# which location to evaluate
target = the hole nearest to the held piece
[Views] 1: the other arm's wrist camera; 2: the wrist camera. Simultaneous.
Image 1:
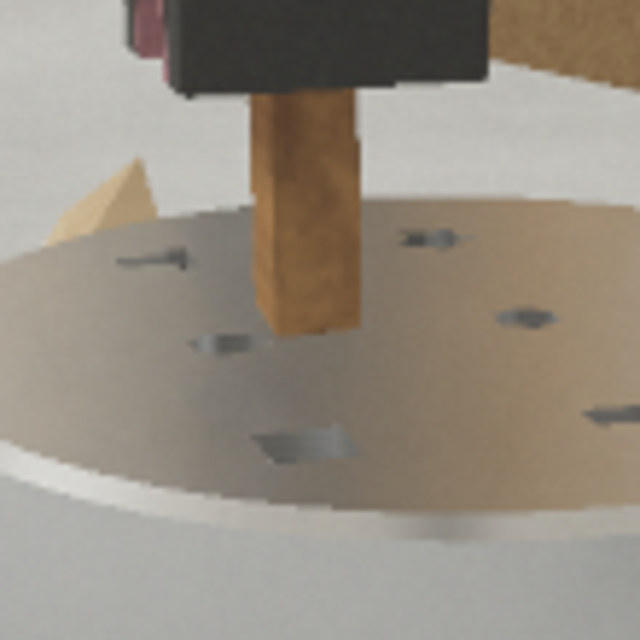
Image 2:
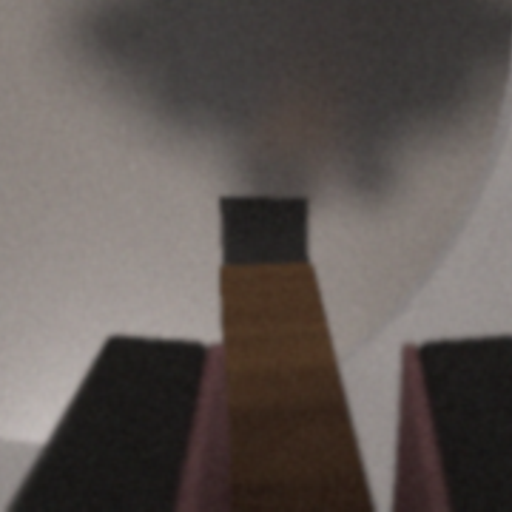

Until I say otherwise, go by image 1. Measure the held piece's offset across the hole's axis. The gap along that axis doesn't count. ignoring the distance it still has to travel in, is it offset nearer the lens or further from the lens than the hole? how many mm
nearer the lens, 0.7 mm
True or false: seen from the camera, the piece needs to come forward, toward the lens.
False
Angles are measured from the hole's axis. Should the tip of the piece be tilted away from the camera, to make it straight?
No
